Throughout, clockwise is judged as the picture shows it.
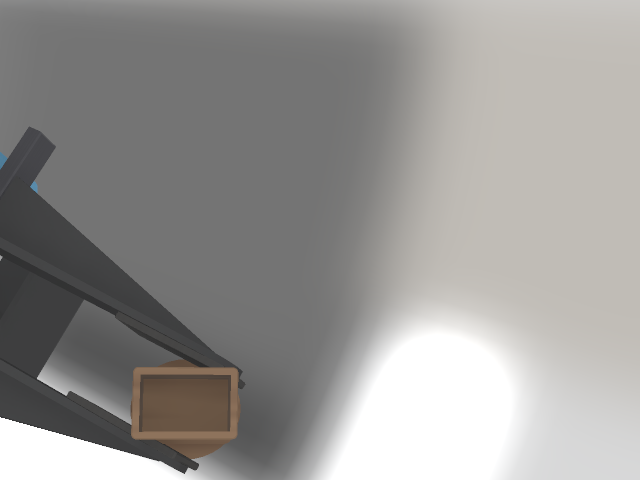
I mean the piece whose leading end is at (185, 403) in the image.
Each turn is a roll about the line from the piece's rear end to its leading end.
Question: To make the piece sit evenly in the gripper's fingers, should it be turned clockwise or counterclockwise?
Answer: clockwise
